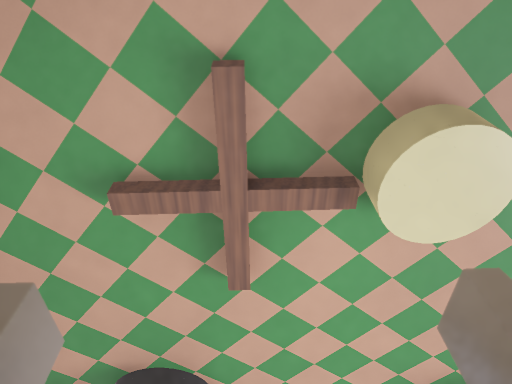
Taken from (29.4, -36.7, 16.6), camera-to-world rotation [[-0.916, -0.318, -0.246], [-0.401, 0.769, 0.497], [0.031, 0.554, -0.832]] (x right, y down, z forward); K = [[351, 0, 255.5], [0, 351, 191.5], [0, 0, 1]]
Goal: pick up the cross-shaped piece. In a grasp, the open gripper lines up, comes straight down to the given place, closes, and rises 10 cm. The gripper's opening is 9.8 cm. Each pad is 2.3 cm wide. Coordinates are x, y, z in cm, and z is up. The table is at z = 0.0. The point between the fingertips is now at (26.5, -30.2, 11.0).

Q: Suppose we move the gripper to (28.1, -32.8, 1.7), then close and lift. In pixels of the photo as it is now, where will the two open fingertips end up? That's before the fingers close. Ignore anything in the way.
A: (118, 77) and (353, 73)

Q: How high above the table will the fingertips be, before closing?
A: 1.7 cm

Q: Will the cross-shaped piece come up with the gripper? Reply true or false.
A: false
